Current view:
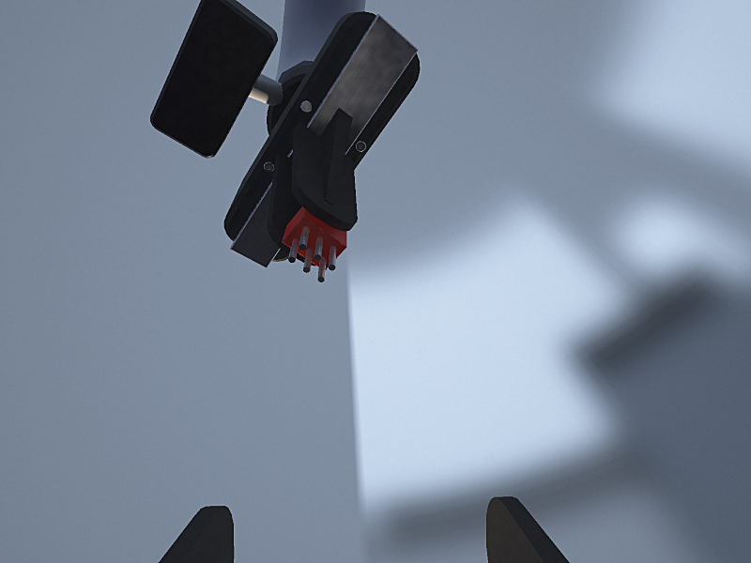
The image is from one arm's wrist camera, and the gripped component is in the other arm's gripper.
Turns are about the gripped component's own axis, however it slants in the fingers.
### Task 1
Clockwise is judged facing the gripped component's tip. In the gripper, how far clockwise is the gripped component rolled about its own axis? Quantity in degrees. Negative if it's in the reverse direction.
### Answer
4
